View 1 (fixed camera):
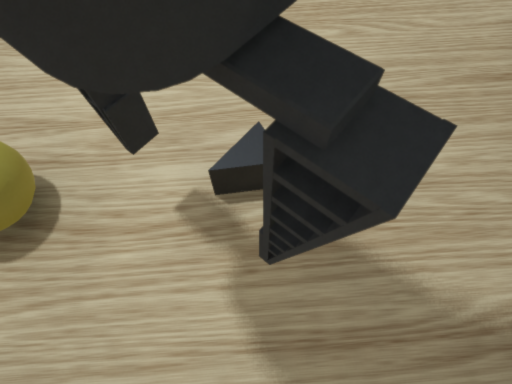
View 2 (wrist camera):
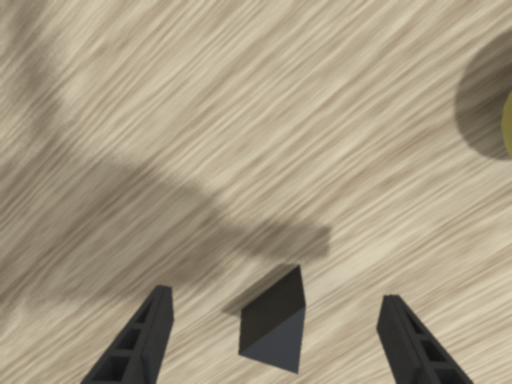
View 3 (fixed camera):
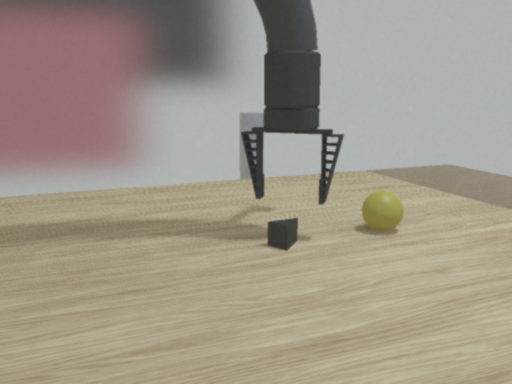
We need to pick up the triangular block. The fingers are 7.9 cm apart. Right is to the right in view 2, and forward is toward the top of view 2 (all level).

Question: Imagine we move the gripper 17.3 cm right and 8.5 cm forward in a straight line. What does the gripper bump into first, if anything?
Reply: The ball
